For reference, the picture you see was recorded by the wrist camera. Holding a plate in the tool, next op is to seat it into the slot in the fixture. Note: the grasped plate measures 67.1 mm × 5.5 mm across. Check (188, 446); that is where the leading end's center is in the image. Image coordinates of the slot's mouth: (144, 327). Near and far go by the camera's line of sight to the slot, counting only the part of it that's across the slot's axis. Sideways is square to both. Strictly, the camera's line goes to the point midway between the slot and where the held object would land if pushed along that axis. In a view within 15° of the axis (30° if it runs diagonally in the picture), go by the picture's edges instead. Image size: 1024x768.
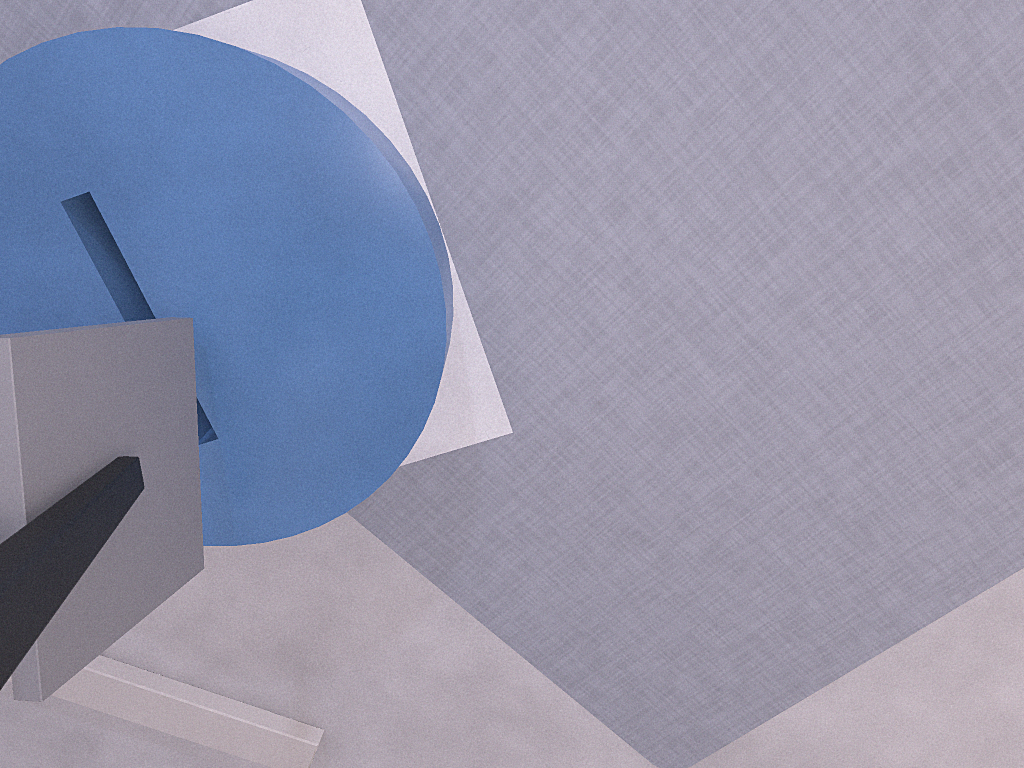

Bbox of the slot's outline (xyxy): [60, 191, 218, 447]
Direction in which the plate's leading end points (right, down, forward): [0.07, -0.16, 0.99]
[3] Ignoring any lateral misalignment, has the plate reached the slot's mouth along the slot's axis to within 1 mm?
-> No
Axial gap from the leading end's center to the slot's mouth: 10 mm
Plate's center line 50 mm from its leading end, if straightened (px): (75, 559)
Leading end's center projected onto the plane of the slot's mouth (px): (205, 429)
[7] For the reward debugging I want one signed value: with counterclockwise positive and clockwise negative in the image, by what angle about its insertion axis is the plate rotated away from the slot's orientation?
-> -19°
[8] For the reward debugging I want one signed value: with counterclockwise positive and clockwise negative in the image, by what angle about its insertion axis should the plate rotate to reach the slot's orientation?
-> 19°
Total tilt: 12°
